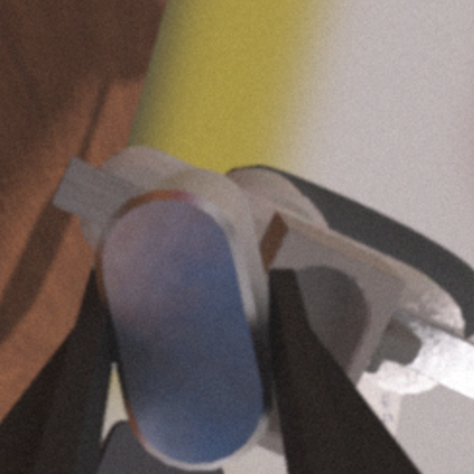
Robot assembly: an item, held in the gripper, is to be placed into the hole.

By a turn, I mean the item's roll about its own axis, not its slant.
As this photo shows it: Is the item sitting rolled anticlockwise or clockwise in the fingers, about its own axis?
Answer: anticlockwise
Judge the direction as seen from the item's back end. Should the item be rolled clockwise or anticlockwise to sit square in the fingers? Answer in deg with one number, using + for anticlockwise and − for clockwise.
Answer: -13
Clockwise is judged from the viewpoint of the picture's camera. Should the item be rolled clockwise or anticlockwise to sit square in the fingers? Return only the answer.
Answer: clockwise
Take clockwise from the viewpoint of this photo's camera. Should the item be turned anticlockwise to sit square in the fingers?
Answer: no
